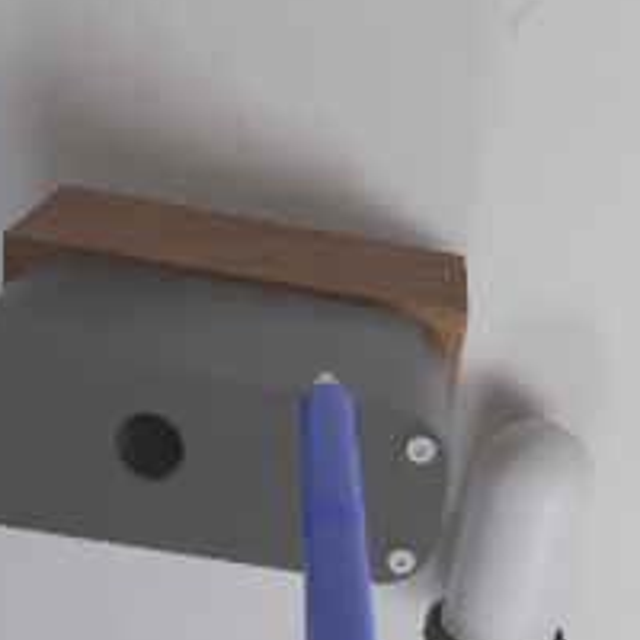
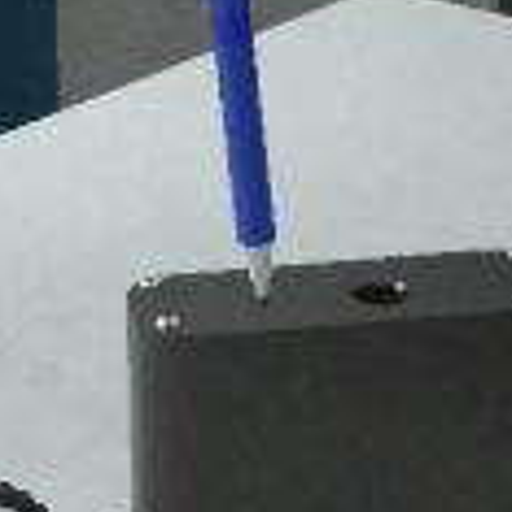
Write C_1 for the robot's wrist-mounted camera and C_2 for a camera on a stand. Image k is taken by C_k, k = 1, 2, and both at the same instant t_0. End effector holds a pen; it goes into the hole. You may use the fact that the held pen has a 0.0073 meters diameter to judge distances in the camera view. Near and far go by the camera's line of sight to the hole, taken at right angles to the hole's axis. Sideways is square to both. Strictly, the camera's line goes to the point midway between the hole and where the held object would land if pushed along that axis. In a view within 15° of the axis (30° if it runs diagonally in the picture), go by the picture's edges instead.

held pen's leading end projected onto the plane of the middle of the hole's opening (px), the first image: [328, 357]
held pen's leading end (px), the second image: [265, 312]
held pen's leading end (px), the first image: [324, 370]
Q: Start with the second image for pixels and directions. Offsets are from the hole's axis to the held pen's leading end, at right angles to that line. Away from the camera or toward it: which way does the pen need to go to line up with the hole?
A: away
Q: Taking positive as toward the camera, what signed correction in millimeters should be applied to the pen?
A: -24 mm
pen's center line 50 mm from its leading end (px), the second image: [235, 57]
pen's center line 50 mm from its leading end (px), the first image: [333, 517]
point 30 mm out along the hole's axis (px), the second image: [383, 148]
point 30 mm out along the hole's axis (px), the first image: [108, 522]
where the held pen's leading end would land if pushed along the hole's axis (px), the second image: [265, 344]
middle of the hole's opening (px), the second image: [381, 293]
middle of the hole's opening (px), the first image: [148, 447]
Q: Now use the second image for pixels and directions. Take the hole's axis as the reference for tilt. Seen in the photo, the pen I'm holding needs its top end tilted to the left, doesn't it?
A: No
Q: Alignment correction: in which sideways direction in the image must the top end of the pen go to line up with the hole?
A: Right
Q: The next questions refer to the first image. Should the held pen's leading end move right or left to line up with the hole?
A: left
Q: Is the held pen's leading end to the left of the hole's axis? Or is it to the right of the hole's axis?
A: right
